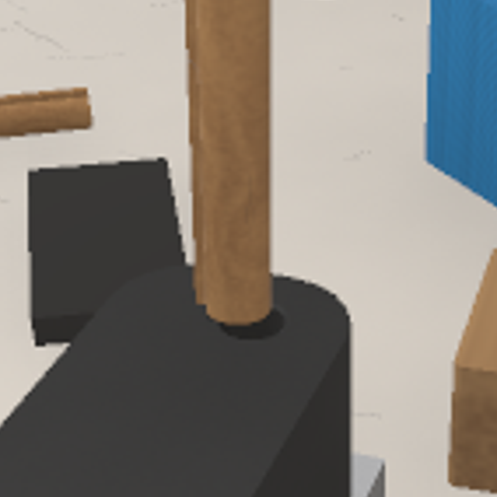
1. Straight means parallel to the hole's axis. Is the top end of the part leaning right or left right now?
Right
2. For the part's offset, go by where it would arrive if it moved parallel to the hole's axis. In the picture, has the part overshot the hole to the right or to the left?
It has overshot to the left.
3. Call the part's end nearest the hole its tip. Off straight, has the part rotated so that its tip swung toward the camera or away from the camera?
Toward the camera
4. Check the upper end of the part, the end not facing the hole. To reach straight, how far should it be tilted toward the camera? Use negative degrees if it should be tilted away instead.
3°
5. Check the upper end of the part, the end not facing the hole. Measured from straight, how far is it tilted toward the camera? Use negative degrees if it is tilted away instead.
-3°
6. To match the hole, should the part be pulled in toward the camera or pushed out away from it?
Pushed out
